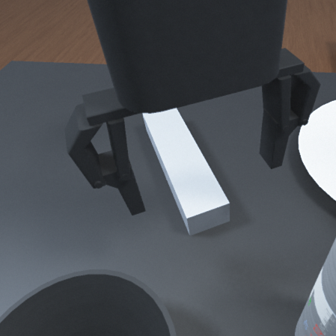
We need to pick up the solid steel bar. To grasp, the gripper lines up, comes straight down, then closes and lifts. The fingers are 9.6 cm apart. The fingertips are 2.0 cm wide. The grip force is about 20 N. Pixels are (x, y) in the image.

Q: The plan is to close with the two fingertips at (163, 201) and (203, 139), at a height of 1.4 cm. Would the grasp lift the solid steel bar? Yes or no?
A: No
